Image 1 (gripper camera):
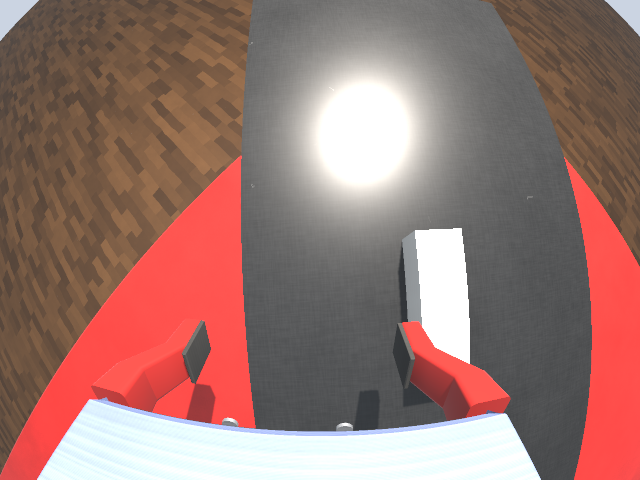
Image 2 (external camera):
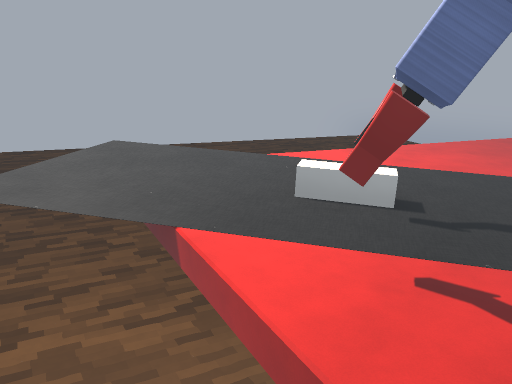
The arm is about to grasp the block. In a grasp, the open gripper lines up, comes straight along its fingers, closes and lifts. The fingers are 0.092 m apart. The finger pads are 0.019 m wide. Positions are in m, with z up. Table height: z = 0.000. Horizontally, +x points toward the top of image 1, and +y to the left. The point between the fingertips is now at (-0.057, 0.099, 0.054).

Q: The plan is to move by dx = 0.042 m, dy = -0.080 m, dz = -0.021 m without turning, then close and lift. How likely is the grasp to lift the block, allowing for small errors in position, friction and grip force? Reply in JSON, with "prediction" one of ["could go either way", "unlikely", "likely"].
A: {"prediction": "could go either way"}
